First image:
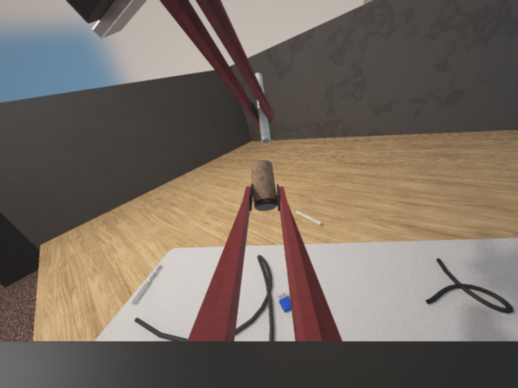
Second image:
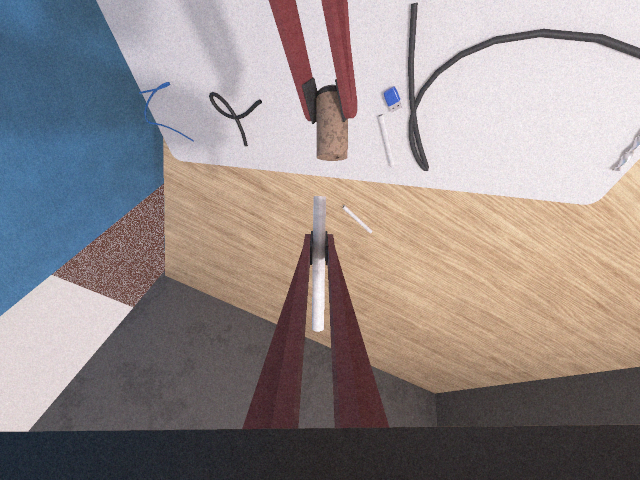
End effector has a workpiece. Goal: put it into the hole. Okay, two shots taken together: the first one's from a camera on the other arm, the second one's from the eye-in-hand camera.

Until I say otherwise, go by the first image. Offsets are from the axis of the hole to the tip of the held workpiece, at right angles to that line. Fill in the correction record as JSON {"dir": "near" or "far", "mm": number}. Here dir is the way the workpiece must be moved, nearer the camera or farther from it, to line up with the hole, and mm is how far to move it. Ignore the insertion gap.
{"dir": "far", "mm": 2.8}
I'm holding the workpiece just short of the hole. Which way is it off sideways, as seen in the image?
Right.
